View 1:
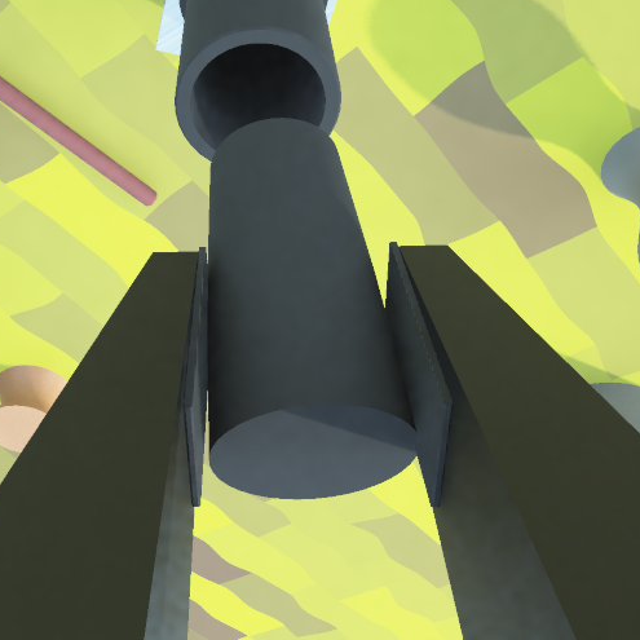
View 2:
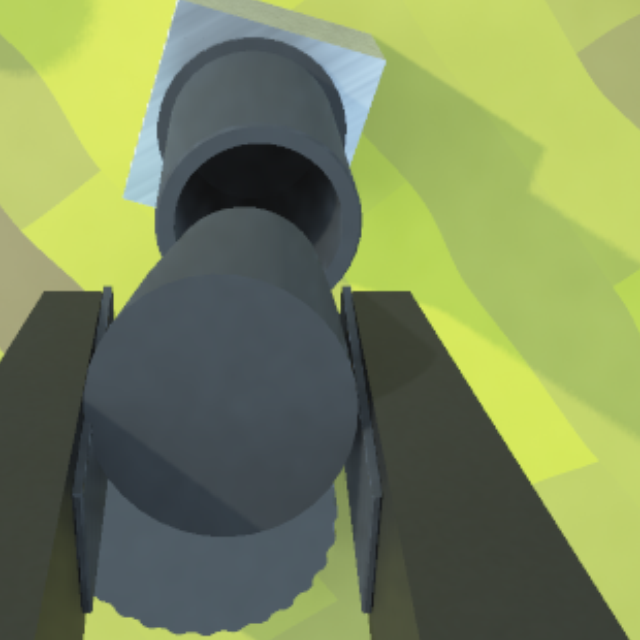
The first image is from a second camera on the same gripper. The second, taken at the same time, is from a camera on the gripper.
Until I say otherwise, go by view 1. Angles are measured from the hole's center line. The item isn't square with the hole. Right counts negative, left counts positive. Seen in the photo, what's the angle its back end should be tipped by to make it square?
3°

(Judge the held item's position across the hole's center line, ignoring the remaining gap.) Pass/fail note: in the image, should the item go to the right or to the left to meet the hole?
To the left

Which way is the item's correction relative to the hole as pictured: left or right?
Left

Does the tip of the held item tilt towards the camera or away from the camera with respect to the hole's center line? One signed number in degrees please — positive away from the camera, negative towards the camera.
-9

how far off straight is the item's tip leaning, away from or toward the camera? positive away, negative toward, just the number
-9°
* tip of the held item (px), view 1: (274, 168)
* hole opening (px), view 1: (257, 106)
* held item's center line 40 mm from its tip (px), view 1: (308, 419)
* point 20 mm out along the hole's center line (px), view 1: (260, 176)
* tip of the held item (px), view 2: (244, 285)
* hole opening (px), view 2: (258, 224)
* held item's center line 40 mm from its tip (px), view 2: (223, 391)
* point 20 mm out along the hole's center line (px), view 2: (262, 282)
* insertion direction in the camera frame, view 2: [0.00, -0.35, 0.94]
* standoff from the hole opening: 1.90 cm
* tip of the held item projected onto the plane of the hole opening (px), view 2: (242, 230)
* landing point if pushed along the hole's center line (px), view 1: (270, 101)

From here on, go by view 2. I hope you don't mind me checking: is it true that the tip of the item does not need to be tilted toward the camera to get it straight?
No

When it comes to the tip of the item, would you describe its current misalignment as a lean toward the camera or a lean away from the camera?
Away

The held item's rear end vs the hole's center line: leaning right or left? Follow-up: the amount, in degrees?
left, 3°

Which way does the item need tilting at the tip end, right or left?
Left
